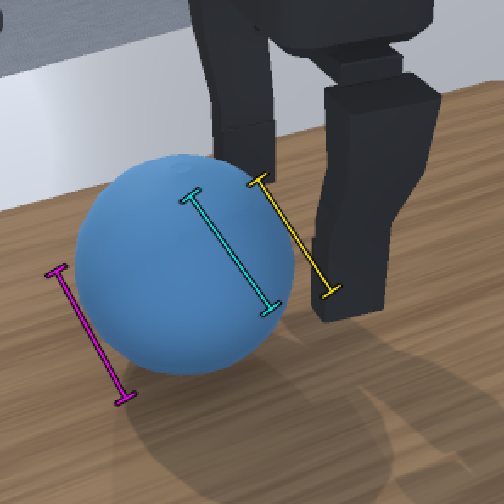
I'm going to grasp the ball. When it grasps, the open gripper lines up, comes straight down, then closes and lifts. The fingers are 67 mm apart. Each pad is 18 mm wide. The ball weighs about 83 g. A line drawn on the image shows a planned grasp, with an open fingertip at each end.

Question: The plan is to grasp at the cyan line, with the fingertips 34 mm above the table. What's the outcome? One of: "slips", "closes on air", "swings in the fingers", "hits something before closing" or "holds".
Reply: holds
